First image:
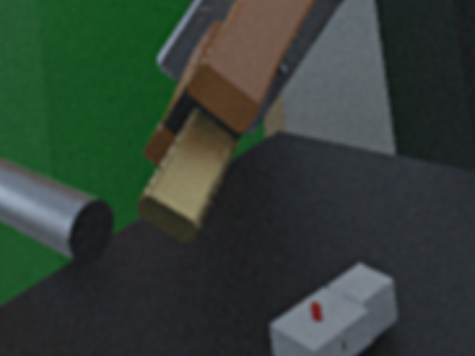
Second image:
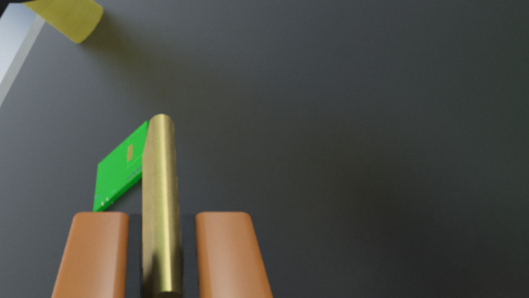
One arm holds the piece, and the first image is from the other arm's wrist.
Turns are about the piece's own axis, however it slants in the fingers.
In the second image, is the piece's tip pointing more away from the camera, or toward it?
away
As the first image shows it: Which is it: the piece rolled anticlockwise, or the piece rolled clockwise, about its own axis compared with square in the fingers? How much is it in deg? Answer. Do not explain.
anticlockwise, 10 deg
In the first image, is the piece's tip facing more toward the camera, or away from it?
toward
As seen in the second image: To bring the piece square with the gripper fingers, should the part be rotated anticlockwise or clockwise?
anticlockwise
